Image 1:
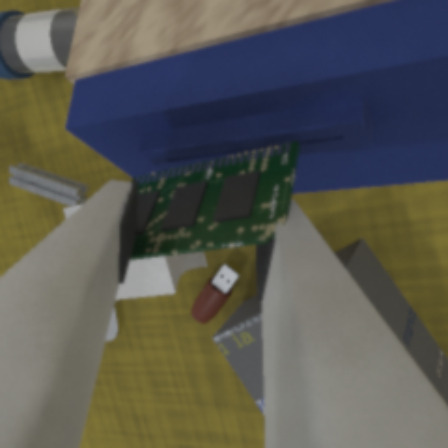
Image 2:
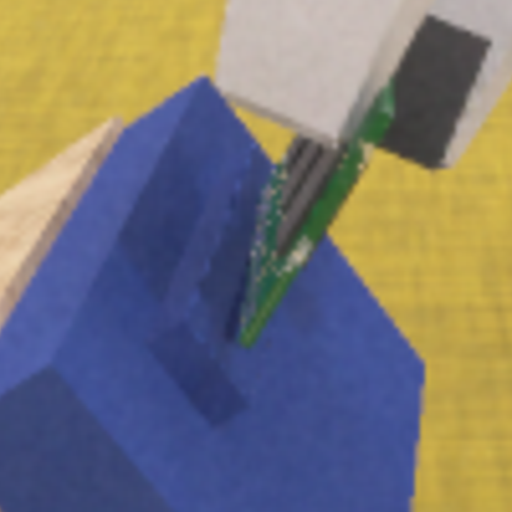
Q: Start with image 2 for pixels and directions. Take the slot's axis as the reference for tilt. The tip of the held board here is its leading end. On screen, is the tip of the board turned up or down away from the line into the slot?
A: down
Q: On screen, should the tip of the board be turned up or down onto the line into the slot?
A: up
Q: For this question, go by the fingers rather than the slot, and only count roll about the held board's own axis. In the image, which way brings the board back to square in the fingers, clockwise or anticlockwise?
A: clockwise
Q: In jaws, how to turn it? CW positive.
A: +29.8°
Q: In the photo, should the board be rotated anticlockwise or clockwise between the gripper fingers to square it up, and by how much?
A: It should be rotated 29.8° clockwise between the fingers.
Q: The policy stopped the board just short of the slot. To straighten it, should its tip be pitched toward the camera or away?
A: Its tip should be pitched toward the camera.
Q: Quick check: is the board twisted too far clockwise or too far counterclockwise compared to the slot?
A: counterclockwise
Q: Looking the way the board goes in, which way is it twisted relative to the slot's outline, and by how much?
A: Counterclockwise, 2.6°
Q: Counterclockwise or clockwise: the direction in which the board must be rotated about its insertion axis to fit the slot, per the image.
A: clockwise
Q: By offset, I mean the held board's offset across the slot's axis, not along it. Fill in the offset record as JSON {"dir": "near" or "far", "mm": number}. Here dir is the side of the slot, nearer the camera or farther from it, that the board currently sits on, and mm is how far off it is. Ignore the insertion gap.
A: {"dir": "near", "mm": 9.8}
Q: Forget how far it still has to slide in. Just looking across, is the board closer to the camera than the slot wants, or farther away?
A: closer
